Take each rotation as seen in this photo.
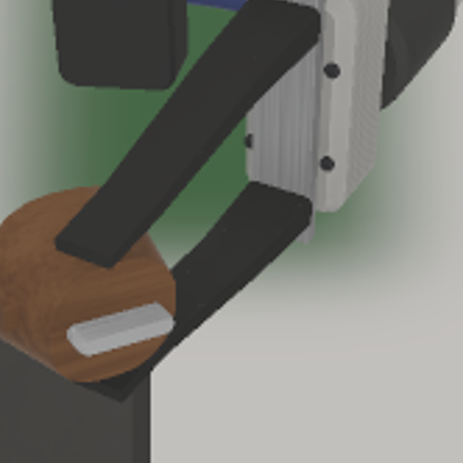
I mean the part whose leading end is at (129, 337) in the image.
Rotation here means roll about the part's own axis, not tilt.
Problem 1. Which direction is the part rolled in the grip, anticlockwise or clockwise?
clockwise
